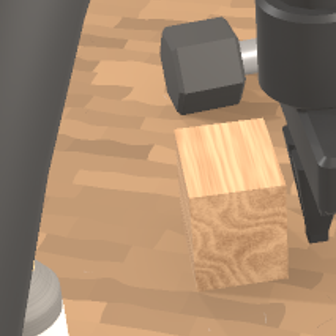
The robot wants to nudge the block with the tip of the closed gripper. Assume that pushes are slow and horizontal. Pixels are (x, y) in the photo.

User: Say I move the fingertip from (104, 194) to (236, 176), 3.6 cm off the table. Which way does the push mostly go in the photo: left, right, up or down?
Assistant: right

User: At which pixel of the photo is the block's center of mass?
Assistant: (230, 203)

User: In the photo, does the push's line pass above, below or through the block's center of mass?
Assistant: Above it

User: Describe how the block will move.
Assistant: It slides, and turns clockwise by about 40° (seen from above).
